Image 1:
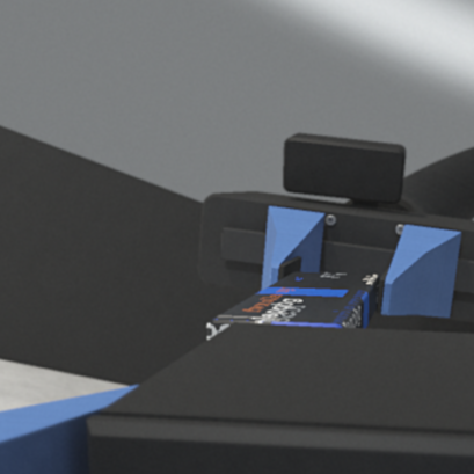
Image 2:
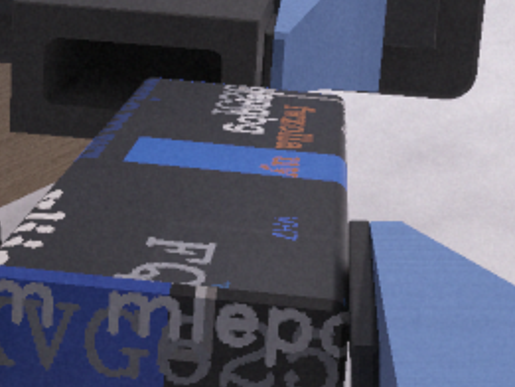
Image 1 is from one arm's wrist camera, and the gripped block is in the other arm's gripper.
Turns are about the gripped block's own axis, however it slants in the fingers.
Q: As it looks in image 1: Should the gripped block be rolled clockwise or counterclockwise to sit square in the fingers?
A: clockwise

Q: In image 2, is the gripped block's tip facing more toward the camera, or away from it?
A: away
